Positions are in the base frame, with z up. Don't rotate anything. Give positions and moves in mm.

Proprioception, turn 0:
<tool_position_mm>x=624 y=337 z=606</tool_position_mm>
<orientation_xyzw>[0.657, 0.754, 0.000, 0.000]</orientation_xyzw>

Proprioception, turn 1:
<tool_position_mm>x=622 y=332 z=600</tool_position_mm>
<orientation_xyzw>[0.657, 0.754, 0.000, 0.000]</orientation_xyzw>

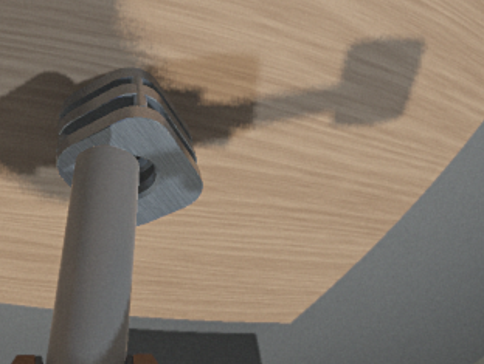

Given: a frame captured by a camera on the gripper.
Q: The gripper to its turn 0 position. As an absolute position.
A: x=624 y=337 z=606

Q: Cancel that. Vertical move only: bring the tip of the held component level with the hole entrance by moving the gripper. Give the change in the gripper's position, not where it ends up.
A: x=0 y=0 z=-17

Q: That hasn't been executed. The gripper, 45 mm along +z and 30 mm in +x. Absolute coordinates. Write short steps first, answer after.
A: Now at x=622 y=332 z=600
Move by x=30 y=0 z=45
x: 622 + 30 = 652
y: 332 + 0 = 332
z: 600 + 45 = 645
So: x=652 y=332 z=645
